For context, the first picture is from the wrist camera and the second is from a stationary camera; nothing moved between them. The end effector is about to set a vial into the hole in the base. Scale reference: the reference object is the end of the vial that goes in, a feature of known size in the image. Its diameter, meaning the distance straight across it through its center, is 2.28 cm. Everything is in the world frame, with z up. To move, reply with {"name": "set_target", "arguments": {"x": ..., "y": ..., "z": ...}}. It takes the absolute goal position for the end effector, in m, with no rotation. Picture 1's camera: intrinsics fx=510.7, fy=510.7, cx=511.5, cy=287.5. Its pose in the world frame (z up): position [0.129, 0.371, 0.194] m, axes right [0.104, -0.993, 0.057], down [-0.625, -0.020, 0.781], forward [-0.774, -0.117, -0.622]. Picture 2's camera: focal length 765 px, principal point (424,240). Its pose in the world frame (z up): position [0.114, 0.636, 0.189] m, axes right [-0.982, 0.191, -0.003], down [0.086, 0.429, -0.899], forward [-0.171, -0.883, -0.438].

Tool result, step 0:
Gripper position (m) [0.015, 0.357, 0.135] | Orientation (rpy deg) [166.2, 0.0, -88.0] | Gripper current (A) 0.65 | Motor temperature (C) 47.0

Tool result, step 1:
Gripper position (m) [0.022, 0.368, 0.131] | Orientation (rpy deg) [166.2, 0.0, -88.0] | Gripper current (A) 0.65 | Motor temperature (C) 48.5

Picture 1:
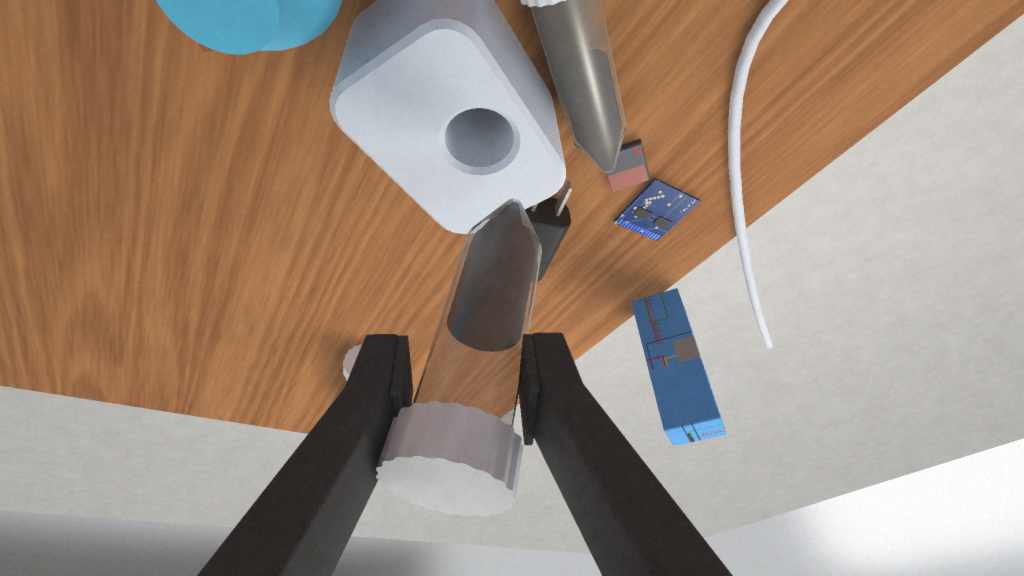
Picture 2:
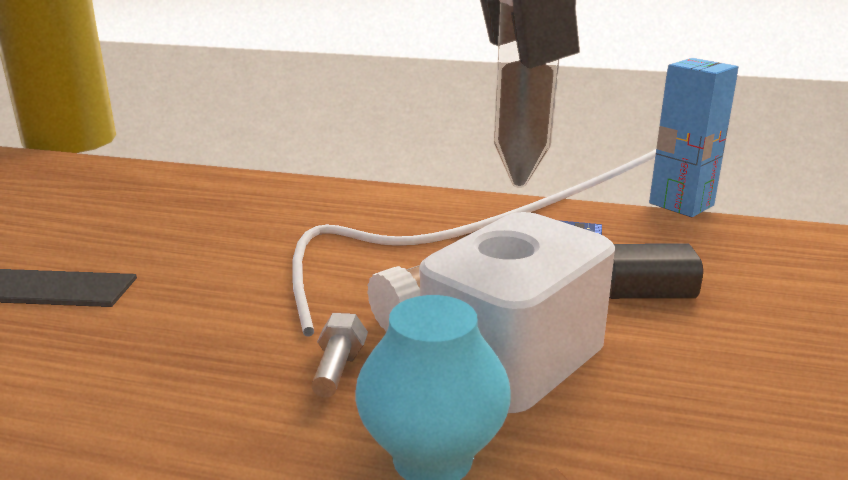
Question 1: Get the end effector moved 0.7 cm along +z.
{"name": "set_target", "arguments": {"x": 0.022, "y": 0.368, "z": 0.138}}
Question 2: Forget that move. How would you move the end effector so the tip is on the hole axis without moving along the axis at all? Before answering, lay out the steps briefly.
Now at [0.022, 0.368, 0.131]
Move by [0.008, 0.011, 0.000]
x: 0.022 + 0.008 = 0.030
y: 0.368 + 0.011 = 0.379
z: 0.131 + 0.000 = 0.131
So: {"name": "set_target", "arguments": {"x": 0.030, "y": 0.379, "z": 0.131}}
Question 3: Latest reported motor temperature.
48.5 C
